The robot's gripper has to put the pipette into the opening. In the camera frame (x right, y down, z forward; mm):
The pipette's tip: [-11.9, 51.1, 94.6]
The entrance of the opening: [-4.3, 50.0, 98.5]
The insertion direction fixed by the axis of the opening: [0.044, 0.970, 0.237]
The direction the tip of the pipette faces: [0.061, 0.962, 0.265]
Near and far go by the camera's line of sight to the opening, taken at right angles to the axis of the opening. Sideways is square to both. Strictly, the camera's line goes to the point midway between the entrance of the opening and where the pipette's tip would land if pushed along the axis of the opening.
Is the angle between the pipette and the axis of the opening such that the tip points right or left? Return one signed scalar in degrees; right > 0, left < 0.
1

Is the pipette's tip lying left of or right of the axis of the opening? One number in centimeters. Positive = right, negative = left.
-0.8

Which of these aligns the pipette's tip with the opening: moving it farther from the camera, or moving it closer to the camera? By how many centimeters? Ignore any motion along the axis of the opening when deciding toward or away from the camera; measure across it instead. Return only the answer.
0.3 cm farther

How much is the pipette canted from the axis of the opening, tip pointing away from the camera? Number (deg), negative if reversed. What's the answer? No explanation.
2
